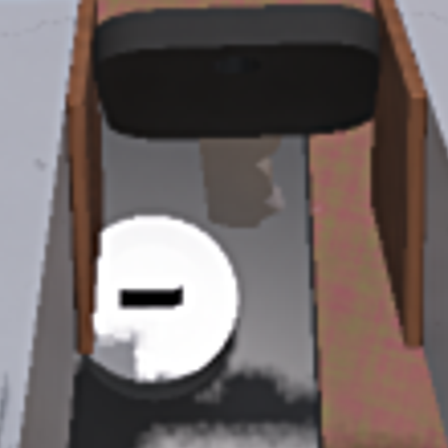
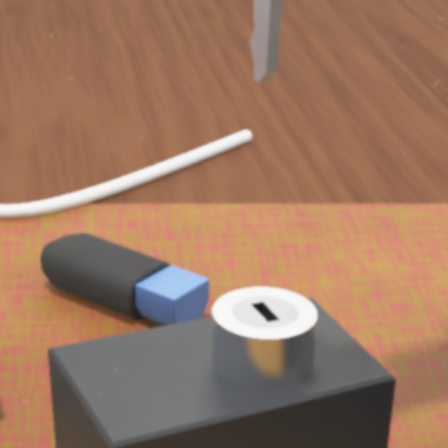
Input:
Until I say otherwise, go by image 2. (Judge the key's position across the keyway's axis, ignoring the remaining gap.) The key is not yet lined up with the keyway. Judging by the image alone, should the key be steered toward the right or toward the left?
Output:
Toward the right
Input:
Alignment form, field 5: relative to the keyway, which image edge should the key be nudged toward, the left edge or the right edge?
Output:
Right edge
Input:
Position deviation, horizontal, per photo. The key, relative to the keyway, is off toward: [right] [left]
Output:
Left
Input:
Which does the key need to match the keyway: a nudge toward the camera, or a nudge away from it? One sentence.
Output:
It needs a nudge toward the camera.
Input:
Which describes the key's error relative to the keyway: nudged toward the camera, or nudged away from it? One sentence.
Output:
It's nudged away from the camera.
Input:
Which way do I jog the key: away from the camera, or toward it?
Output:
toward
